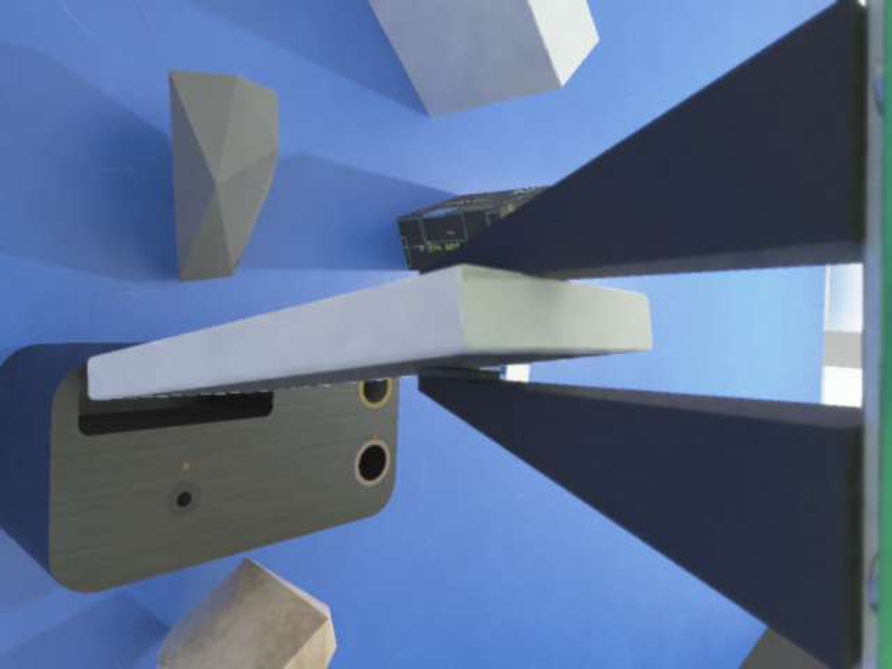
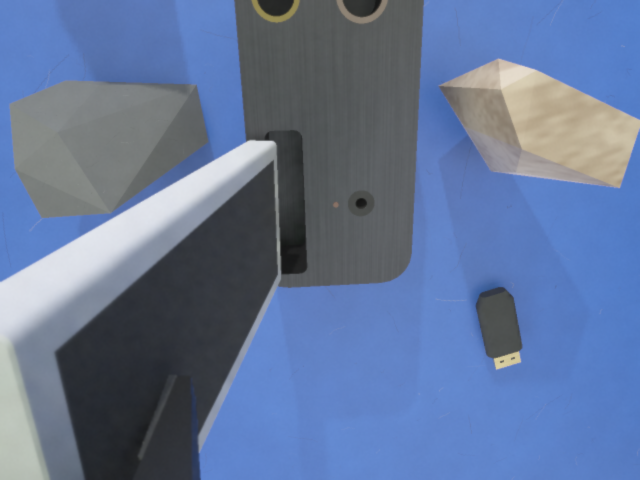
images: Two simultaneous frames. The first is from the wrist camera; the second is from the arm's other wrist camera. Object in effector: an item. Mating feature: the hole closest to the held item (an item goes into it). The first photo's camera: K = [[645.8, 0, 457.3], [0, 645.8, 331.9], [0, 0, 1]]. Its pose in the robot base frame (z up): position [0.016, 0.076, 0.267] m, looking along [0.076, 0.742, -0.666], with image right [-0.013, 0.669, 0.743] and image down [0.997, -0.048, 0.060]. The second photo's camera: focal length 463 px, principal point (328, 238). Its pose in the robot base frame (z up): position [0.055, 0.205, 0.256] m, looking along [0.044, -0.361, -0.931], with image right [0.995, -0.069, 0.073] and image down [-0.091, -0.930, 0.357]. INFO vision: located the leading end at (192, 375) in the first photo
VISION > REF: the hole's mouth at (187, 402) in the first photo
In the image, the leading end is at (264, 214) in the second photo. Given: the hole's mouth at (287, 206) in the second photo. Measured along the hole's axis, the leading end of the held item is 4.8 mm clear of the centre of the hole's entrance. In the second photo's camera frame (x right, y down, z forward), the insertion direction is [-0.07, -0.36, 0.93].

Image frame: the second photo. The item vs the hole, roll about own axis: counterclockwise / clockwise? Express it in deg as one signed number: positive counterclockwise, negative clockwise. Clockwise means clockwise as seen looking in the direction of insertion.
-1

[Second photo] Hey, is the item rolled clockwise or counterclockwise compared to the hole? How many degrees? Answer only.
Clockwise, 1°

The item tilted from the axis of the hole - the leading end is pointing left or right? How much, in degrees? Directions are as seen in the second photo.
Right, 10°

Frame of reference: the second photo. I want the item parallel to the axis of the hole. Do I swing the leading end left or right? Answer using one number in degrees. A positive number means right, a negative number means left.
-10

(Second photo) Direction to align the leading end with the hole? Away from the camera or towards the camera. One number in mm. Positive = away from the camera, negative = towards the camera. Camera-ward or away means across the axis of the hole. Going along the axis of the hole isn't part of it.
-2

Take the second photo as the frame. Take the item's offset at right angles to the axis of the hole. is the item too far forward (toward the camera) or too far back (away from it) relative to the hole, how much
too far back, 2 mm

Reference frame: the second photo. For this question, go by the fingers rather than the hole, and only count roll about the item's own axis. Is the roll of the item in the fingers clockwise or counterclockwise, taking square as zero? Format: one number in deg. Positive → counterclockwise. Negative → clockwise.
-1

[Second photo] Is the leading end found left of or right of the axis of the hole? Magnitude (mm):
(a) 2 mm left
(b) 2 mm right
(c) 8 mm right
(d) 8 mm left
d
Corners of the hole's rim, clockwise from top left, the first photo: (79, 384), (274, 374), (272, 416), (77, 437)
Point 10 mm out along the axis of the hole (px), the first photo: (204, 407)
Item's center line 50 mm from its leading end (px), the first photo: (302, 358)
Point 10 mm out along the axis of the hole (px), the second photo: (286, 215)
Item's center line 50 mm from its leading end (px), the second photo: (217, 274)
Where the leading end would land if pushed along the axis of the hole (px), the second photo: (265, 210)
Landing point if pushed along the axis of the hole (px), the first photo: (183, 373)
